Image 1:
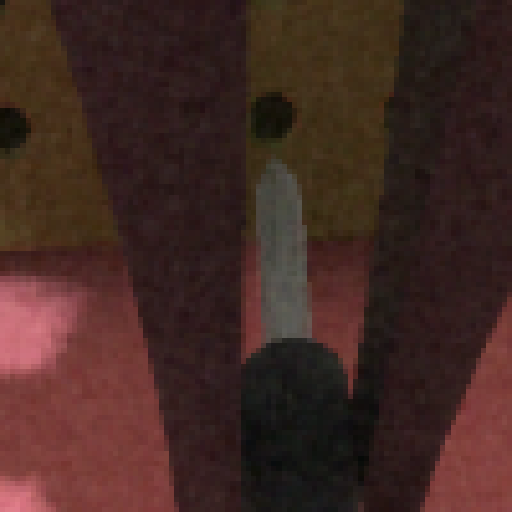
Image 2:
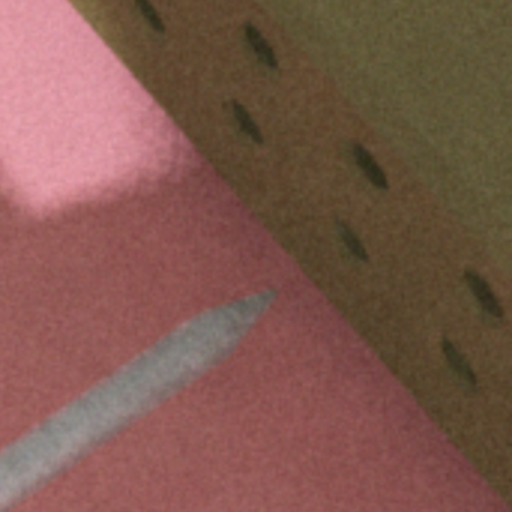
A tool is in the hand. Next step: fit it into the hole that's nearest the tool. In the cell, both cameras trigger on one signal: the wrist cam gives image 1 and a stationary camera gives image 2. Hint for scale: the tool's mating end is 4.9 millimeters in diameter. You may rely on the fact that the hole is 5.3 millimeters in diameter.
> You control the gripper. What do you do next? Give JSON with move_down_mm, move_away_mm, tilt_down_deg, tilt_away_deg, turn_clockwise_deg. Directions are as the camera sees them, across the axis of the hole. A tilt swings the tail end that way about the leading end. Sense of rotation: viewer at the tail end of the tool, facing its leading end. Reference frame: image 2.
{"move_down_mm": 0.1, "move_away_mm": 0.2, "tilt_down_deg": 0, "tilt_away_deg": 0, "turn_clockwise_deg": 0}
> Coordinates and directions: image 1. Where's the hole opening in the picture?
(271, 121)
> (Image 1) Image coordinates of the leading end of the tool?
(275, 159)
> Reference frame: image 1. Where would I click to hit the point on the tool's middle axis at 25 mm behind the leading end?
(284, 291)
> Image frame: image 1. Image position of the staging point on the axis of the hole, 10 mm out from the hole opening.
(275, 168)
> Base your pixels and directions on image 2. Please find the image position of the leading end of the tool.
(275, 291)
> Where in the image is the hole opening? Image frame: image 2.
(345, 242)
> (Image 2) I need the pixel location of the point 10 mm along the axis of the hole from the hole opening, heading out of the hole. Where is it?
(262, 301)
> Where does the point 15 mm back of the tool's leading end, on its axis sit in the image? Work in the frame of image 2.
(146, 381)
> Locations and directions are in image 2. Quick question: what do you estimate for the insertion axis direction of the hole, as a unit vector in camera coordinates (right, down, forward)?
[0.81, -0.53, 0.25]
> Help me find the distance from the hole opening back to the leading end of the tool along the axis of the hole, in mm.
8.4
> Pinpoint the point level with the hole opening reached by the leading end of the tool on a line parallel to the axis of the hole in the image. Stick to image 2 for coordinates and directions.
(346, 242)
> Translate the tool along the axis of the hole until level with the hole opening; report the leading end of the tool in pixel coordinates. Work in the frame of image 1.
(272, 120)
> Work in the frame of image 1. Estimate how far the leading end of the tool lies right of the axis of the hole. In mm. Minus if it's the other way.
0.0
